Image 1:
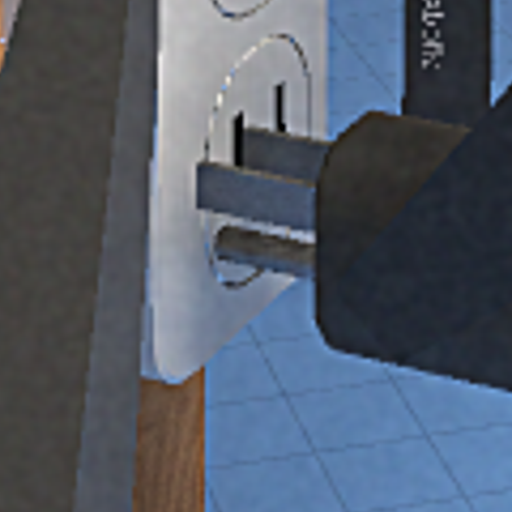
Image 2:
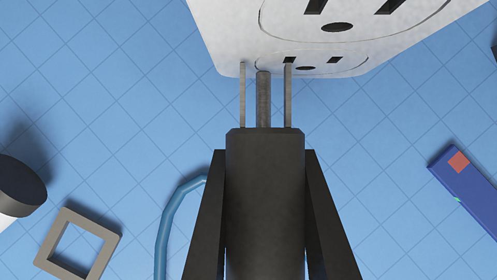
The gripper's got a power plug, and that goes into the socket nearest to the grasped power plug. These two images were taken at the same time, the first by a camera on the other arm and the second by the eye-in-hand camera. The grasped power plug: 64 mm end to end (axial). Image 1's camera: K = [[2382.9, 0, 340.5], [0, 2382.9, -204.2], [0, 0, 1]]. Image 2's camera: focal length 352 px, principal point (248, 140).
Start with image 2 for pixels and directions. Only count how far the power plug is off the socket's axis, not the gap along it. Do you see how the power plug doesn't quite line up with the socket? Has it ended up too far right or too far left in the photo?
It's ended up too far left.
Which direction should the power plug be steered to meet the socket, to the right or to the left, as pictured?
It should be steered to the right.
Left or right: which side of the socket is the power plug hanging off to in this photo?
left
